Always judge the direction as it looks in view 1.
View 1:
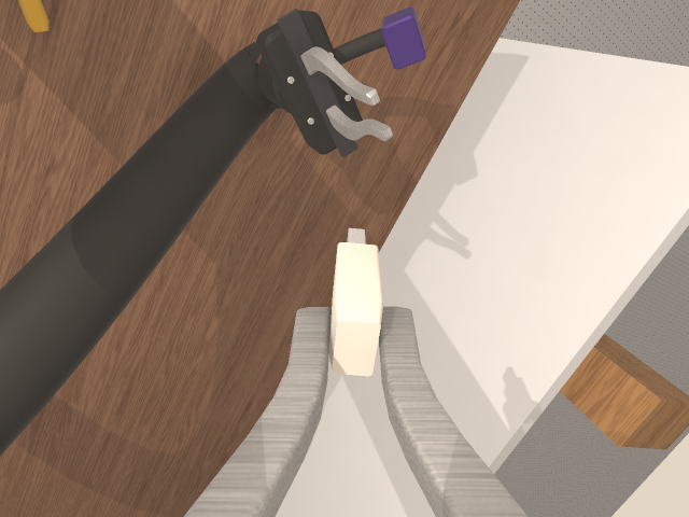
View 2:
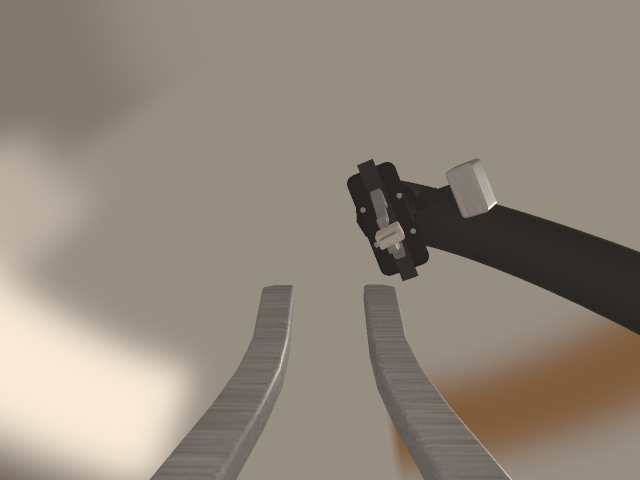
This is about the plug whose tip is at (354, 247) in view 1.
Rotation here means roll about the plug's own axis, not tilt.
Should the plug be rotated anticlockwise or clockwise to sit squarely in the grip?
anticlockwise
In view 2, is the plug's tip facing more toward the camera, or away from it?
toward
